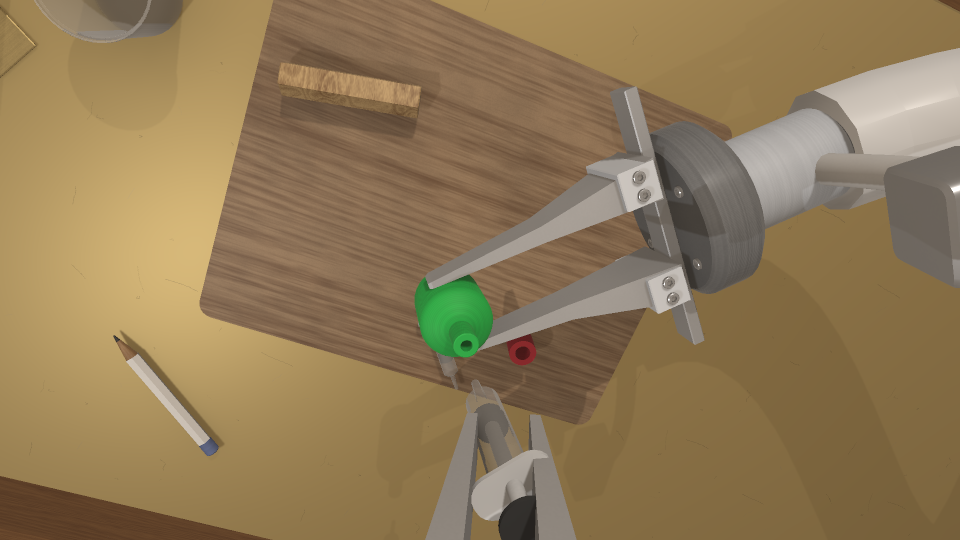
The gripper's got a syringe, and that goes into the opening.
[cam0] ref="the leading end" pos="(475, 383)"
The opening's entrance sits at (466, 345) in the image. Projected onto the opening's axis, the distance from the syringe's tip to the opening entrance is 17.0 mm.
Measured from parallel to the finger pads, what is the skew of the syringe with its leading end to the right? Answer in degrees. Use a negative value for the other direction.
-12

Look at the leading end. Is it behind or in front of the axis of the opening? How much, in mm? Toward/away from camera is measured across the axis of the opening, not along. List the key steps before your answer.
Leading end at (475, 383), opening at (466, 345)
Gap along the axis ≈ 17.0 mm
Pushed straight in, it lands at (467, 362)
Its miss has a component of 15.9 px away from the viewer
Scale that way ≈ 2.39 px/mm
Offset = 15.9 / 2.39 = 6.7 mm
Answer: 6.7 mm behind

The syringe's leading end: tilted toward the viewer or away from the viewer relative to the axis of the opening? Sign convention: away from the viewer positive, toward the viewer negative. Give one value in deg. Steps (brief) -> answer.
Leading end at (475, 383)
50 mm back along its center line: (503, 459)
If it were straight, that would be at (508, 468)
The difference has a component of 9.8 px toward the viewer
At about 3.14 px/mm, that's 9.8 / 3.14 = 3.1 mm
Its rear end leans asin(3.1 / 50) = 4° that way, so its leading end points away from the viewer
Answer: 4

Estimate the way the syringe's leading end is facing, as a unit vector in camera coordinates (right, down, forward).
[-0.17, -0.20, 0.97]

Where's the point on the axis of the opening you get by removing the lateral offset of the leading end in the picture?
(474, 365)
